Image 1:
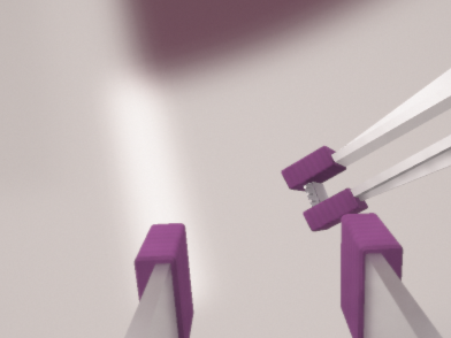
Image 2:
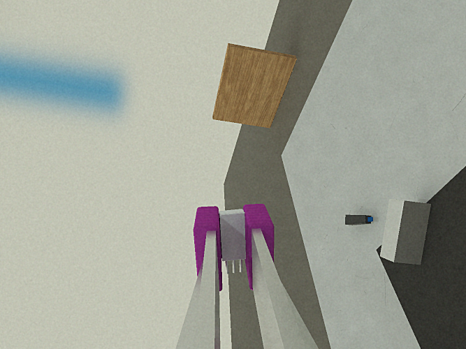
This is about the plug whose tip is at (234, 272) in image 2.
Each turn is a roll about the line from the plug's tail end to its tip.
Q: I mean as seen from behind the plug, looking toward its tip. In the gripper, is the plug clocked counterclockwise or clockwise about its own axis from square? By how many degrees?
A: 6.5 degrees counterclockwise
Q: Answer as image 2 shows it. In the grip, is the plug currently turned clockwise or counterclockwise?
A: Counterclockwise
